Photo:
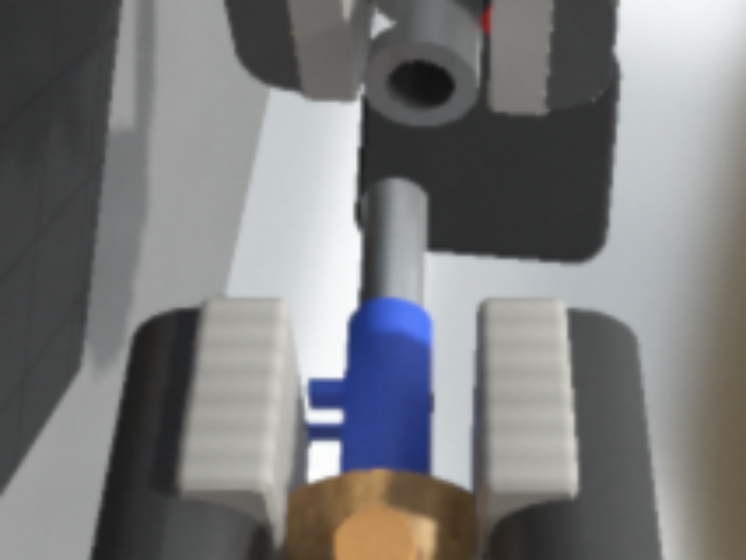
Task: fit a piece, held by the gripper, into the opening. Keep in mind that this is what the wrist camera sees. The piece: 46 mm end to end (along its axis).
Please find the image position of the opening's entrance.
[420, 85]

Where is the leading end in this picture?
[394, 197]

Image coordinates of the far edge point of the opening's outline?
[417, 108]

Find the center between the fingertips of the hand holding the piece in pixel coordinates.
[387, 376]

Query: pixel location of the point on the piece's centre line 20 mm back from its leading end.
[387, 392]

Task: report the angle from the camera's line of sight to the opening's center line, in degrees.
44

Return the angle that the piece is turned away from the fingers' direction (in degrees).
0

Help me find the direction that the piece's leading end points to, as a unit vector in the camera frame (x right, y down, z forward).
[-0.01, -0.76, 0.65]

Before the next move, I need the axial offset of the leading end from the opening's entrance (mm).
14.6

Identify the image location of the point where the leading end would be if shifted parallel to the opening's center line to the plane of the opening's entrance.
[406, 84]

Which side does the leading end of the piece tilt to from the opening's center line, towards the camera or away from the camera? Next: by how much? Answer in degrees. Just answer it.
2 deg towards

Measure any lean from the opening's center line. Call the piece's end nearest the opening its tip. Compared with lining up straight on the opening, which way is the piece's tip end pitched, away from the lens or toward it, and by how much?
Toward the lens, 2°

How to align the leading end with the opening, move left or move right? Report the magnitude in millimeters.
1.3 mm right

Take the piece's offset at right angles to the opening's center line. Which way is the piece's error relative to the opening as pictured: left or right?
Left
